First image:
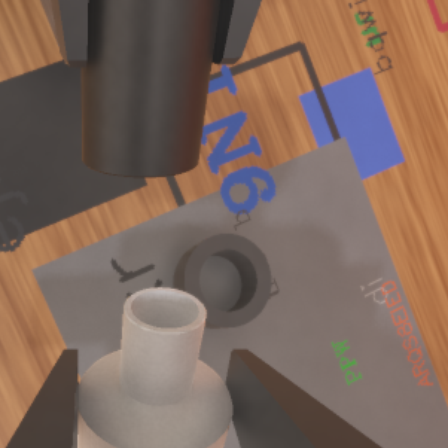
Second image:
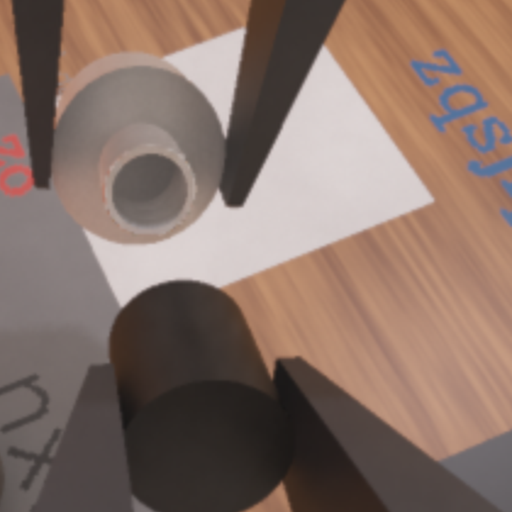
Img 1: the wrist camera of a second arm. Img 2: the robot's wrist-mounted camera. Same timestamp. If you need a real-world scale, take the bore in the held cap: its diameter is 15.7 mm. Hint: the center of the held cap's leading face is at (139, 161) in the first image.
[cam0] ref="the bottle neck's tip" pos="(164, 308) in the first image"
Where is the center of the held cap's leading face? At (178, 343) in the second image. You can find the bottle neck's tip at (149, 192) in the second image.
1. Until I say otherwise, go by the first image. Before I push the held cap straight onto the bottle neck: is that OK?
No. Tilt the held cap's back end 3 deg toward the camera, pivoting on its leading end. Shift the held cap 6.7 mm right and 15.1 mm toward the camera. Then slide it straight on.
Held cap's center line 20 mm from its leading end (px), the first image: (148, 19)
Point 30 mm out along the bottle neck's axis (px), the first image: (188, 122)
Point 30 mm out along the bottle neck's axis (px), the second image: (173, 258)
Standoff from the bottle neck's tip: 20.0 mm
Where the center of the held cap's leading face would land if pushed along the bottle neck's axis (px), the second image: (162, 290)
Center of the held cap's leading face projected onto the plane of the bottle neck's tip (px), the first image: (132, 264)
